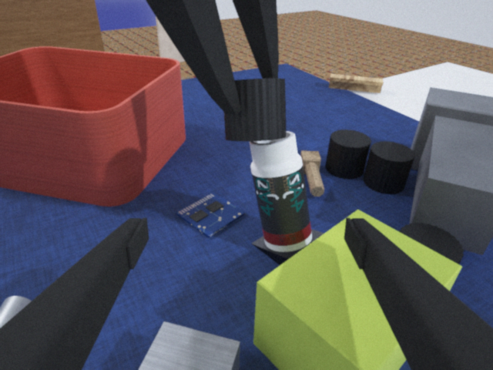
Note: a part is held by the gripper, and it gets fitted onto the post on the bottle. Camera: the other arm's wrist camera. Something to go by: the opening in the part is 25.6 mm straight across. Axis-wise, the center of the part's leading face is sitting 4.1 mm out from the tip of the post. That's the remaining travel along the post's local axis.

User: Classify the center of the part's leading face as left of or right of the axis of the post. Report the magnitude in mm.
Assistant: 8 mm left

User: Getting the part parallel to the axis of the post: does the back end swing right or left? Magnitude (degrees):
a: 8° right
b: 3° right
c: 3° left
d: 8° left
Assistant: d

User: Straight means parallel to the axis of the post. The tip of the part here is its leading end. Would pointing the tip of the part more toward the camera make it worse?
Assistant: Yes

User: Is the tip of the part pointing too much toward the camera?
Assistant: Yes

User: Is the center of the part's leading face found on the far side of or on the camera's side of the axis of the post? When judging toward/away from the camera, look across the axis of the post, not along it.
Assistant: Camera's side

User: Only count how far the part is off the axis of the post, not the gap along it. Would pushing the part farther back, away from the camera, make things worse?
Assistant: No

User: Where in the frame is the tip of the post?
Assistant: (271, 137)

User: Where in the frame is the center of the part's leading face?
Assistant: (255, 137)

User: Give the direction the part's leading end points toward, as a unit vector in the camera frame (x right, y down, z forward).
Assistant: [0.05, 0.97, 0.23]

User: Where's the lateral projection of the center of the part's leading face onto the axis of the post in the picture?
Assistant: (270, 130)

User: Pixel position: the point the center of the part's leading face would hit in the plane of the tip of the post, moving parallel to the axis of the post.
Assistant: (257, 145)

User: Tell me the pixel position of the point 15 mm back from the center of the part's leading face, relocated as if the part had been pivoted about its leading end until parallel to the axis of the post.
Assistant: (250, 108)

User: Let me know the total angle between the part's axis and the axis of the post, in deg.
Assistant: 11
